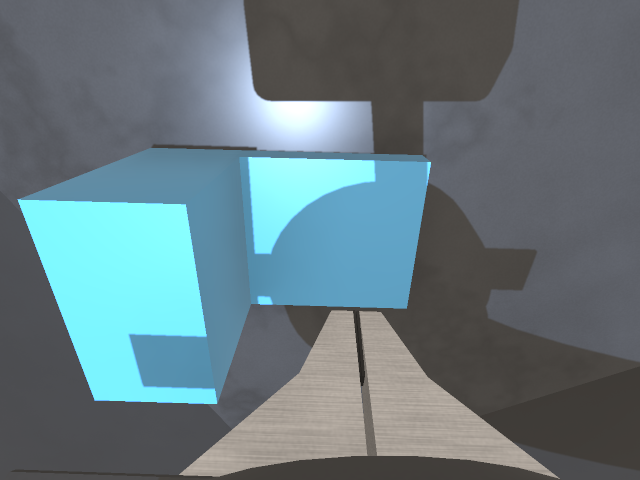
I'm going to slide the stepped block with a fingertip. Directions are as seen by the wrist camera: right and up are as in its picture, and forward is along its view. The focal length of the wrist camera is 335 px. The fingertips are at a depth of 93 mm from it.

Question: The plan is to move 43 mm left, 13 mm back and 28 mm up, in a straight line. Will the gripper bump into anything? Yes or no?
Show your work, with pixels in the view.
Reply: Path of the gripper's tip: (355, 315) to (181, 209)
Height above the table: 49 mm to 49 mm
After 35 mm, a finger hits the stepped block at (196, 287).
Answer: Yes
